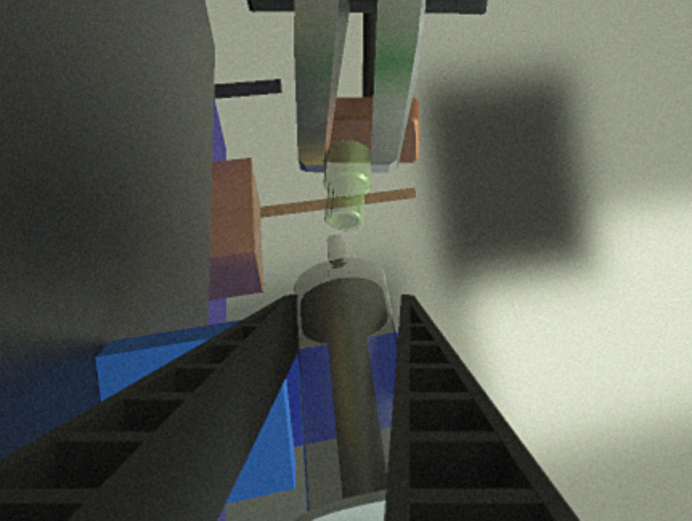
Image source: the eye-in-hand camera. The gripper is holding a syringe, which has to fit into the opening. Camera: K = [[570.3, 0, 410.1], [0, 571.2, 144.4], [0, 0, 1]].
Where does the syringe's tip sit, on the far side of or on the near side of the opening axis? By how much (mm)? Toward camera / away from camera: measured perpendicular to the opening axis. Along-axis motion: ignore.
2 mm to the near side
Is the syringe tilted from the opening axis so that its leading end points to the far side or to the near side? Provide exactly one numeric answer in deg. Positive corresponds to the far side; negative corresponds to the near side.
6
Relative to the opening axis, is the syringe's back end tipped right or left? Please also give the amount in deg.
10° right
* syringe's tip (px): (335, 239)
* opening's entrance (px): (343, 221)
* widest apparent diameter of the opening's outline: 28 px
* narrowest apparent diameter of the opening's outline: 15 px
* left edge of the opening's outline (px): (329, 220)
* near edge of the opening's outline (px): (344, 213)
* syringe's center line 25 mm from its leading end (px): (345, 325)
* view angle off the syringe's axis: 55°
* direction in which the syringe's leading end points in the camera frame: [-0.19, -0.71, 0.68]
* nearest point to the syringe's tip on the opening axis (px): (342, 243)
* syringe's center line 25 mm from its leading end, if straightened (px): (326, 331)
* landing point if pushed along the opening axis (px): (337, 217)
